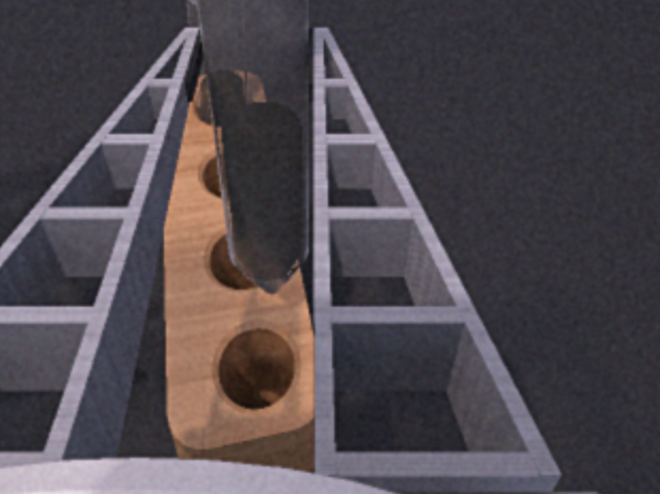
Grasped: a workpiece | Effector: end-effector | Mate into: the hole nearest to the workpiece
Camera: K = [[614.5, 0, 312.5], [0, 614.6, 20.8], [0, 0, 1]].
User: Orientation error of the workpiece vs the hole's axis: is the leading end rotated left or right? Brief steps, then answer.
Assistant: Leading end at (272, 285)
50 mm back along its center line: (265, 178)
If it were straight, that would be at (270, 188)
The difference has a component of 5.2 px left
At about 3.75 px/mm, that's 5.2 / 3.75 = 1.4 mm
Its top leans asin(1.4 / 50) = 2° that way, so its leading end points right
=> Right

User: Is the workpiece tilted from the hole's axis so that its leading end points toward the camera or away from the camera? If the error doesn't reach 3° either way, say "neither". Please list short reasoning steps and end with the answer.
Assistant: Leading end at (272, 285)
50 mm back along its center line: (265, 178)
If it were straight, that would be at (270, 188)
The difference has a component of 9.6 px away from the camera
At about 3.08 px/mm, that's 9.6 / 3.08 = 3.1 mm
Its top leans asin(3.1 / 50) = 4° that way, so its leading end points toward the camera
=> Toward

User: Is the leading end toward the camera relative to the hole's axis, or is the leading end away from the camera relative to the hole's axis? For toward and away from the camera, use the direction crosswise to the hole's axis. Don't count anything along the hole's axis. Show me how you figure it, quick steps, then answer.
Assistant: Leading end at (272, 285), hole at (256, 364)
Gap along the axis ≈ 32.3 mm
Pushed straight in, it lands at (272, 333)
Its miss has a component of 29.4 px away from the camera
Scale that way ≈ 3.02 px/mm
Offset = 29.4 / 3.02 = 9.7 mm
=> Away

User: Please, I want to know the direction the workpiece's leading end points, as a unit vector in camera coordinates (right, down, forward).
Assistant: [0.00, 0.82, 0.57]

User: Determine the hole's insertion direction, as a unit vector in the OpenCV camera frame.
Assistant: [-0.03, 0.79, 0.62]

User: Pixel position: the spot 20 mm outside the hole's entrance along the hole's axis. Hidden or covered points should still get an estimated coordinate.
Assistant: (255, 336)

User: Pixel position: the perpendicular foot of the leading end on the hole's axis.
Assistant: (254, 317)
